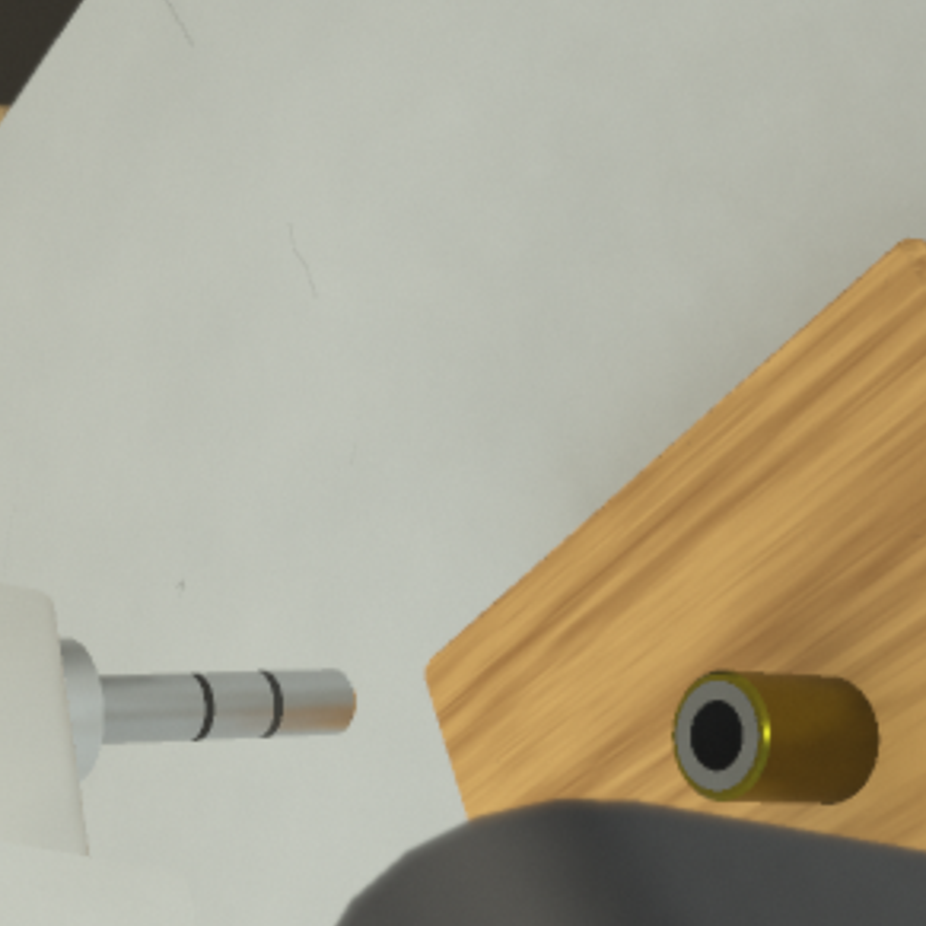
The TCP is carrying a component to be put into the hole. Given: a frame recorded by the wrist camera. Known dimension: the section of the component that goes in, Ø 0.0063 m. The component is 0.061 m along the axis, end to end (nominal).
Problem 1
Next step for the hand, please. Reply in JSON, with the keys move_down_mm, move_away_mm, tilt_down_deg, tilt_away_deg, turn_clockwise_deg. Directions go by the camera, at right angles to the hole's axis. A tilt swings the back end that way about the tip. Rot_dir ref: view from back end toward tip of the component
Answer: {"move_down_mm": 1.7, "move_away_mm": -19.3, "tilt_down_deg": -4, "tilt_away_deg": 2, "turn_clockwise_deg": 0}

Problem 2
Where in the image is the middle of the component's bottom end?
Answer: (342, 701)

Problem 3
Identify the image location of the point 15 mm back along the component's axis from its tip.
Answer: (209, 706)

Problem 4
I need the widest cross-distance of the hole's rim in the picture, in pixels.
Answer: 71

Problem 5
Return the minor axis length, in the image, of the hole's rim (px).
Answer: 53

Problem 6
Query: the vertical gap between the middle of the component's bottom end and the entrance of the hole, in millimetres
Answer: 27.7

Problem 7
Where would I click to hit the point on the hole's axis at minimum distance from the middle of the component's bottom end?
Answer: (468, 725)

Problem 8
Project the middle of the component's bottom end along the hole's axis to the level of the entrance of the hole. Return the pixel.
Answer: (575, 711)

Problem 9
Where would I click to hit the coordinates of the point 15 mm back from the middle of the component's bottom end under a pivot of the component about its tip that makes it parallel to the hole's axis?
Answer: (206, 695)
